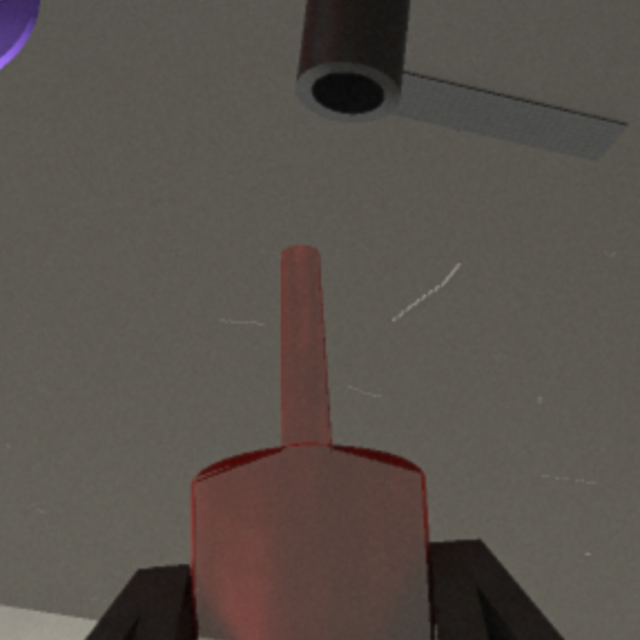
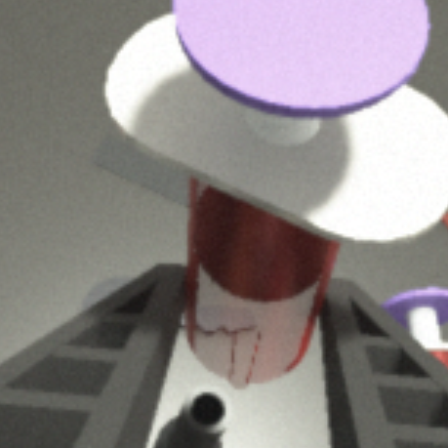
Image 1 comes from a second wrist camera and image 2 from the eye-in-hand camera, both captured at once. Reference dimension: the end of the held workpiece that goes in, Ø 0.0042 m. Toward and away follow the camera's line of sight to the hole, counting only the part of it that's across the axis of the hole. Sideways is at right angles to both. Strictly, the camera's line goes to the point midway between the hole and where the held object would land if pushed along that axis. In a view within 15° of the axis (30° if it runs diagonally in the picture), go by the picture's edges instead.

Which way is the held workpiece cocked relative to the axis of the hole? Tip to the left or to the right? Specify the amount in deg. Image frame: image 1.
left, 8°

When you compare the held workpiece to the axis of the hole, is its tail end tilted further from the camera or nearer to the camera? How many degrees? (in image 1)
nearer, 1°

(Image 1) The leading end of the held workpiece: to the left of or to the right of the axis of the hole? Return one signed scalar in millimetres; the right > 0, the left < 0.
-2.5

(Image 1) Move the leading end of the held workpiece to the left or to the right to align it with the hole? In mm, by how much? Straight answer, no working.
right, 2.5 mm
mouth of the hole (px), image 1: (348, 93)
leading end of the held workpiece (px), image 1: (300, 254)
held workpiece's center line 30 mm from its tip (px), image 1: (312, 592)
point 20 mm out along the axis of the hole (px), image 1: (324, 296)
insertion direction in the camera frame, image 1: [0.11, -0.95, 0.30]
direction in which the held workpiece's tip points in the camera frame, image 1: [-0.03, -0.95, 0.31]
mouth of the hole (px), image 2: (208, 409)
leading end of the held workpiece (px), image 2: (239, 380)
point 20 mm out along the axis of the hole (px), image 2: (229, 367)
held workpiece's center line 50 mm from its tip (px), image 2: (266, 218)
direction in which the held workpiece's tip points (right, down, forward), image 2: [-0.08, 0.52, 0.85]
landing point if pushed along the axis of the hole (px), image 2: (221, 413)
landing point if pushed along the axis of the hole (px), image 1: (320, 89)
